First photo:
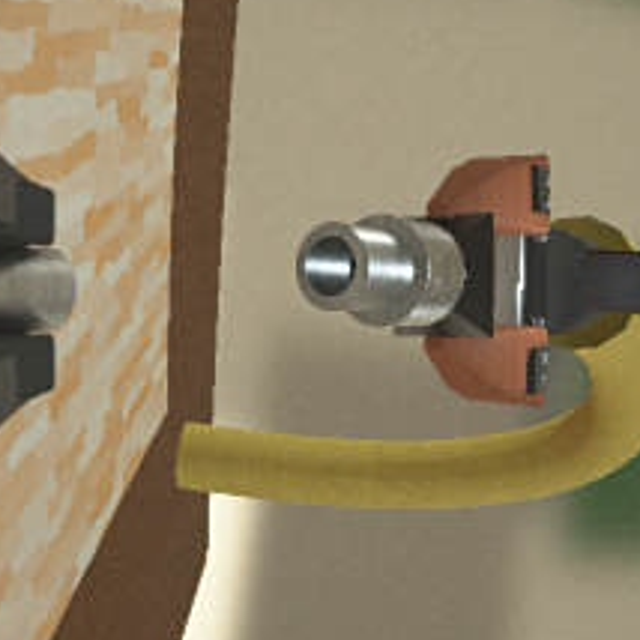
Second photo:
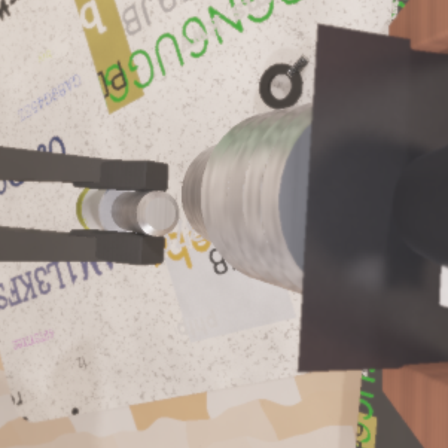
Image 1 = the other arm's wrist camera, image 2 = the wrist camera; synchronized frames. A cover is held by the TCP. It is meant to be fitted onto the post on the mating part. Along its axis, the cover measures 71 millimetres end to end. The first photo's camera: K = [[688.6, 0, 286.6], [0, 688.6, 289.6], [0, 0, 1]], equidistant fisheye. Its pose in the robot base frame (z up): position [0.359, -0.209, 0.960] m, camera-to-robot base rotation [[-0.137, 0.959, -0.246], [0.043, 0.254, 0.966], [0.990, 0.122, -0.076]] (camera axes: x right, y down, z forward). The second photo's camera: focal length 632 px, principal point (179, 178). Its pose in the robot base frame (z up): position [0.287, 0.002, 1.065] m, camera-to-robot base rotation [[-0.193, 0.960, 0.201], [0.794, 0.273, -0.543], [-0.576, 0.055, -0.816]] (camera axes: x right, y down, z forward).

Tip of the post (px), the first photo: (61, 290)
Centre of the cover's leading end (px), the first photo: (329, 266)
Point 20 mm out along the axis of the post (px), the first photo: (151, 290)
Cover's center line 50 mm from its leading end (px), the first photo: (431, 275)
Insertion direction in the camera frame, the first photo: [-0.62, 0.00, -0.78]
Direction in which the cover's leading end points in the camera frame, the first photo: [-0.64, -0.02, -0.77]
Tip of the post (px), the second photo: (160, 213)
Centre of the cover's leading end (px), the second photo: (229, 194)
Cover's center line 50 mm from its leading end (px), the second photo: (394, 202)
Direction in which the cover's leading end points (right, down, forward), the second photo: [-0.34, 0.00, 0.94]
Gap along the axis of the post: 65.8 mm
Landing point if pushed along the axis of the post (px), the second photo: (134, 194)
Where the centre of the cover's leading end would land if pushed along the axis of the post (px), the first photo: (89, 255)

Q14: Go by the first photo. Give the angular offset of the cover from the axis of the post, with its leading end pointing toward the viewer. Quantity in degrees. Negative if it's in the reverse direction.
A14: -0.9

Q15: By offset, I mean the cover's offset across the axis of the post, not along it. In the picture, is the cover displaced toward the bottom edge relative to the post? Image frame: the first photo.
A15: No

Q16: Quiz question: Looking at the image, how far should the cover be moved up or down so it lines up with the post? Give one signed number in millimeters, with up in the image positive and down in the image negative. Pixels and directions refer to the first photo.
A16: -5.7 mm

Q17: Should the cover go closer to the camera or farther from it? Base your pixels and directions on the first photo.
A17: Farther

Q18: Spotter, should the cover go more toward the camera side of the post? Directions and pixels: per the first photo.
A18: No

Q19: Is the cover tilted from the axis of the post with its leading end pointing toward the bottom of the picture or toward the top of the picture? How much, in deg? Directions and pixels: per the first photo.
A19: Up, 1.2 deg

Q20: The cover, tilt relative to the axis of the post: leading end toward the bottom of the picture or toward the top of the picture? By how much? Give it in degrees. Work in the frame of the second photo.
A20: Up, 1.3 deg

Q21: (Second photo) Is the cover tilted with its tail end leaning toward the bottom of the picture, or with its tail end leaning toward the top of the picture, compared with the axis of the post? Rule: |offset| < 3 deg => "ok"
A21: ok

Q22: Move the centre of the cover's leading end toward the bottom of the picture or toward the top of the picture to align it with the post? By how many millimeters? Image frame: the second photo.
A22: Down, 5.5 mm

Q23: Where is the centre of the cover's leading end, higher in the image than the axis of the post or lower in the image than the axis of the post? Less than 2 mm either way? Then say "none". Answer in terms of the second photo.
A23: Higher
